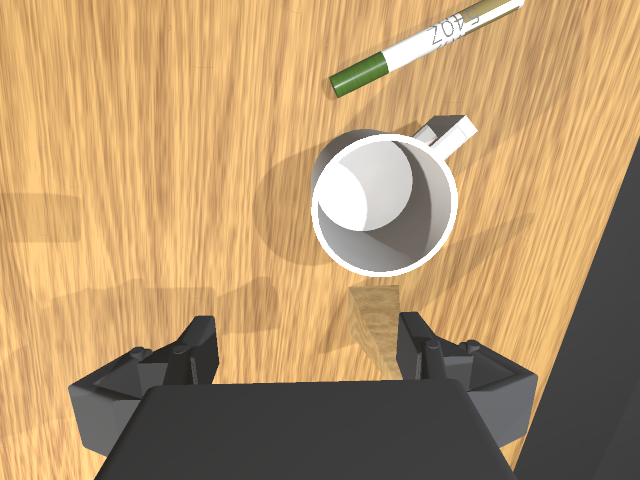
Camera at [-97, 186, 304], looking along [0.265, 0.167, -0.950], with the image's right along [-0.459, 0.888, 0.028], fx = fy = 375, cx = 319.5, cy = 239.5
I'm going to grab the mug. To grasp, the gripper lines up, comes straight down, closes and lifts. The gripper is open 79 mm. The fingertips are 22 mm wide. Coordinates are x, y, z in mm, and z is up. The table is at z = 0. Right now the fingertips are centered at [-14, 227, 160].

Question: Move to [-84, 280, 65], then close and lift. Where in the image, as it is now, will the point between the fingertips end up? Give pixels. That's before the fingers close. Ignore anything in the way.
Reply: [428, 205]

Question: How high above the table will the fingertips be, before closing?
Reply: 65 mm

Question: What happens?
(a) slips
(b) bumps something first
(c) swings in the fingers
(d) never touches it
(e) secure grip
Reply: e

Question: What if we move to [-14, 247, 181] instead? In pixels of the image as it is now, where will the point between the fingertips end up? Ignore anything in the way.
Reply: [353, 386]

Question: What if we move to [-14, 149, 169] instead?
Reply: [126, 273]

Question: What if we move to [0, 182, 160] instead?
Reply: [199, 323]

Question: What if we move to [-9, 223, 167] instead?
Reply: [293, 352]

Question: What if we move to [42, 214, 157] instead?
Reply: [231, 414]

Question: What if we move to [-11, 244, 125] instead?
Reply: [334, 317]

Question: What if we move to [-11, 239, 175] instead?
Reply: [331, 375]

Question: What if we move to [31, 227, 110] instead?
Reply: [273, 350]
